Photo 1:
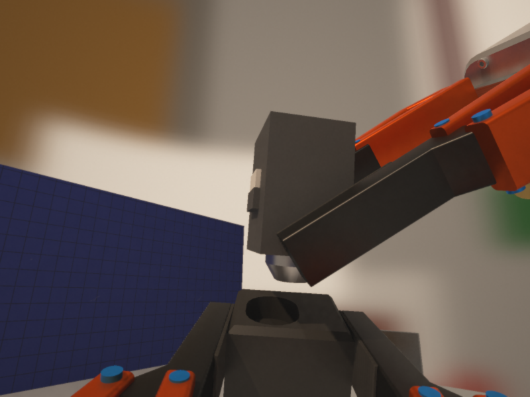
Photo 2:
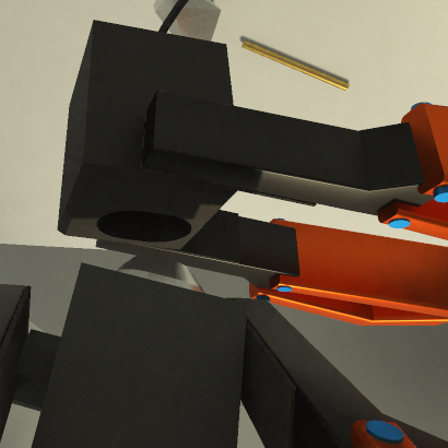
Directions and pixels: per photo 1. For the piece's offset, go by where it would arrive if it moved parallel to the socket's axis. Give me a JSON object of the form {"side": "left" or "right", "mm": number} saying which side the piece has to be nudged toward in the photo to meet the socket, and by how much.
{"side": "left", "mm": 6.0}

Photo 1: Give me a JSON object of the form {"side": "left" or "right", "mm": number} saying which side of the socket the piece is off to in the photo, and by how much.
{"side": "right", "mm": 6.0}

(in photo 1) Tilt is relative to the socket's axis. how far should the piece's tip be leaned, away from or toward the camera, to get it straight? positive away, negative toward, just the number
+11°

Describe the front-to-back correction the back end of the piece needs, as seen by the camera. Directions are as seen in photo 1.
Leaning toward the camera

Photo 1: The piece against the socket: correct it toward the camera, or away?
away

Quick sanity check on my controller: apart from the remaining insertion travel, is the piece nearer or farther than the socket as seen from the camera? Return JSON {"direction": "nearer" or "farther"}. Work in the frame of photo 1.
{"direction": "nearer"}

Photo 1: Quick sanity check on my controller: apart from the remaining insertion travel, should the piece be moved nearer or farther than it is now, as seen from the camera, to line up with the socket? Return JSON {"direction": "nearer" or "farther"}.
{"direction": "farther"}
